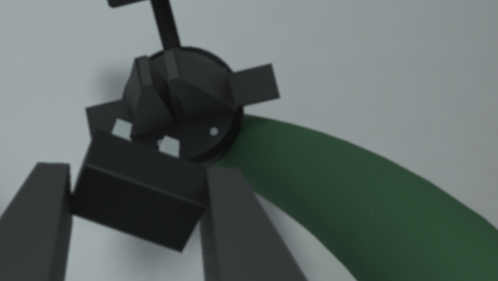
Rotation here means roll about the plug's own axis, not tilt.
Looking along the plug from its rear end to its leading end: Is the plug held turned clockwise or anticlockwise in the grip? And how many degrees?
clockwise, 19°

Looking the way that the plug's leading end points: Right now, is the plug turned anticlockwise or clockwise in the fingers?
clockwise
